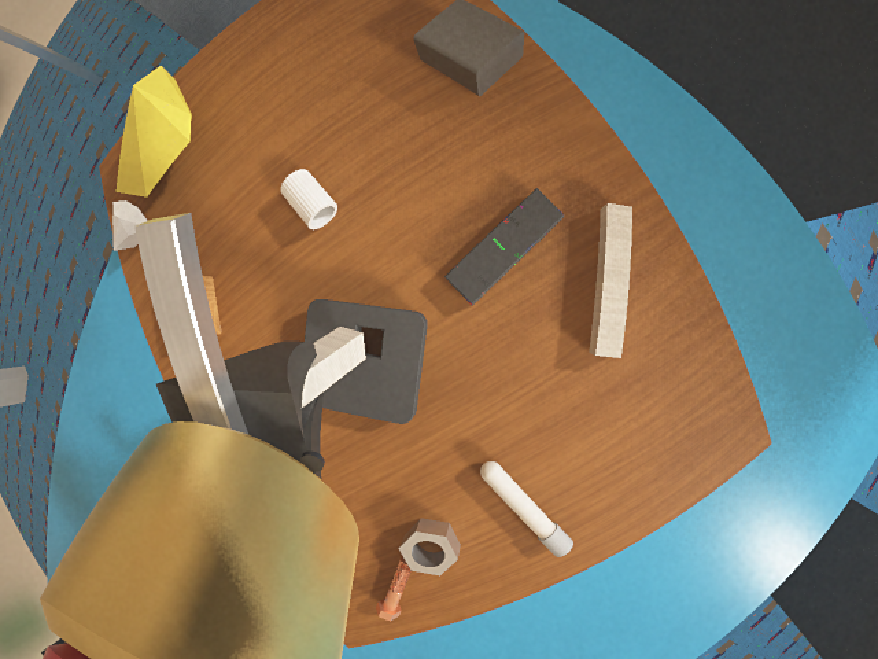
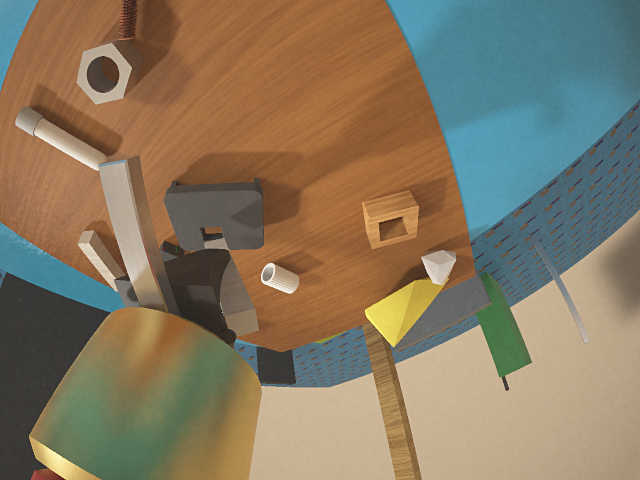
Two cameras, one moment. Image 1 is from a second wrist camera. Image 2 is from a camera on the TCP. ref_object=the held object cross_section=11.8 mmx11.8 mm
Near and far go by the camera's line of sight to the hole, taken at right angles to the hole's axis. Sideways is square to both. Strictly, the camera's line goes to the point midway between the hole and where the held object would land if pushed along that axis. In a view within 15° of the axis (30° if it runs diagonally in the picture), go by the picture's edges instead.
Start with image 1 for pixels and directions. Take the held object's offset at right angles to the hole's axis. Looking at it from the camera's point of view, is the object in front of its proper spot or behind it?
behind

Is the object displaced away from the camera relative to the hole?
Yes

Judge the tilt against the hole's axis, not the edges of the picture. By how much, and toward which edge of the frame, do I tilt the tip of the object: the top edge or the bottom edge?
16° toward the bottom edge

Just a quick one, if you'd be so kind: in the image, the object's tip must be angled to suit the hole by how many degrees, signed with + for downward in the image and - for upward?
+16°

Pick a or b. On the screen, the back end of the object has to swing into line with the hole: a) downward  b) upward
b

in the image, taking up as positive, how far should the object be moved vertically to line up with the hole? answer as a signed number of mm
-1 mm

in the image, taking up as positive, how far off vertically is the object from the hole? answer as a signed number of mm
+1 mm

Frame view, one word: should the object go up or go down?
down

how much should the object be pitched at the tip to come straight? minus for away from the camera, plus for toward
-25°

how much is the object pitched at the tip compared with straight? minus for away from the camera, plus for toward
+25°
